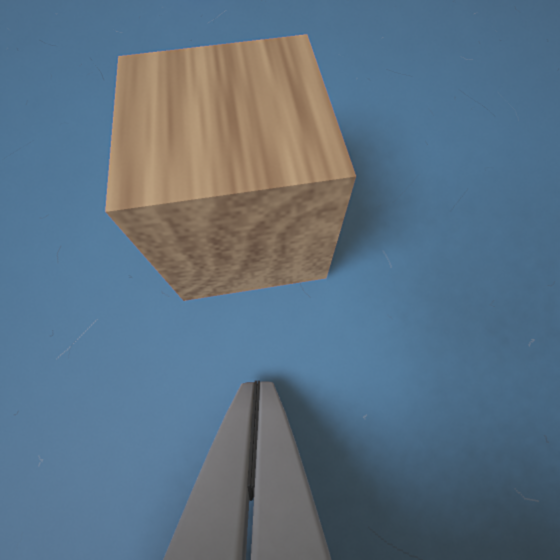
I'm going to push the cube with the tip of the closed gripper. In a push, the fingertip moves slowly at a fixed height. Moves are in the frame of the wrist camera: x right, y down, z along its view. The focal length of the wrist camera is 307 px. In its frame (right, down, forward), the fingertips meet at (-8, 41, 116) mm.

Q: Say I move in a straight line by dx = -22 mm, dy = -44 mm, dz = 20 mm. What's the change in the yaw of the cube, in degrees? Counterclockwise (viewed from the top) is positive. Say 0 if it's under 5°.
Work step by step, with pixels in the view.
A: The push goes from (258, 387) to (210, 272).
In the view, it goes mostly up.
The center of mass is at (237, 183). Projected to the push's height, it's at (245, 223).
The push's line passes left of the center of mass.
Pushing up, left of the center of mass, turns it clockwise.
Answer: -11
